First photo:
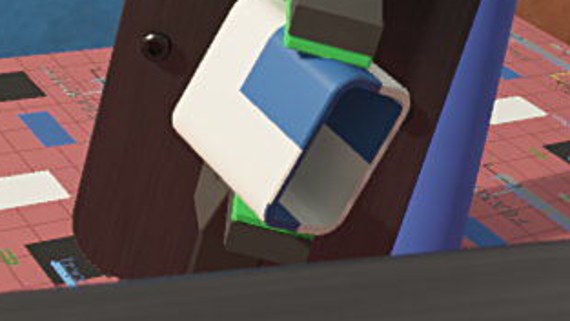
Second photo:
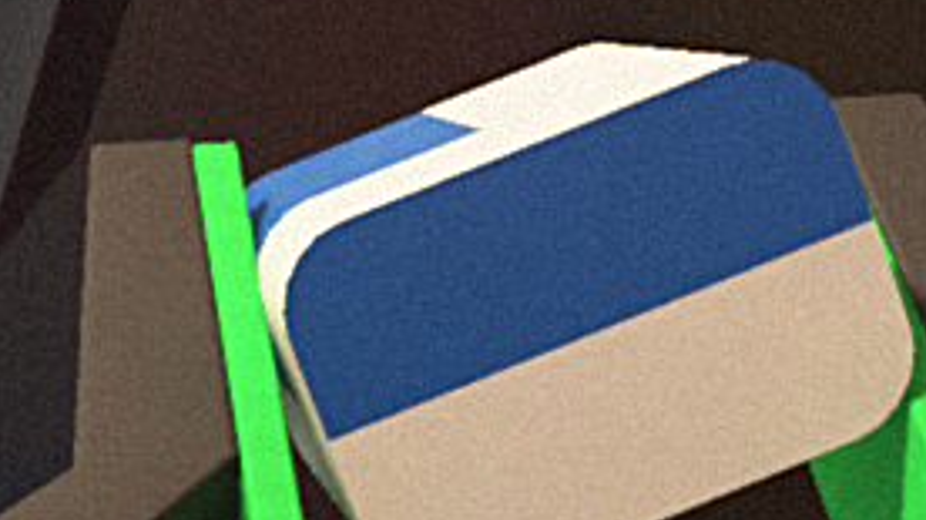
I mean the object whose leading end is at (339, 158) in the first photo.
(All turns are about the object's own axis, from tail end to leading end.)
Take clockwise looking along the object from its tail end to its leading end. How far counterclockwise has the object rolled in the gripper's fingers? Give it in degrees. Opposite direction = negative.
18
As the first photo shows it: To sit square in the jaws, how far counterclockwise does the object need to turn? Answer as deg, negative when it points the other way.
18
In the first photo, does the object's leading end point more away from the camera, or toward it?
toward
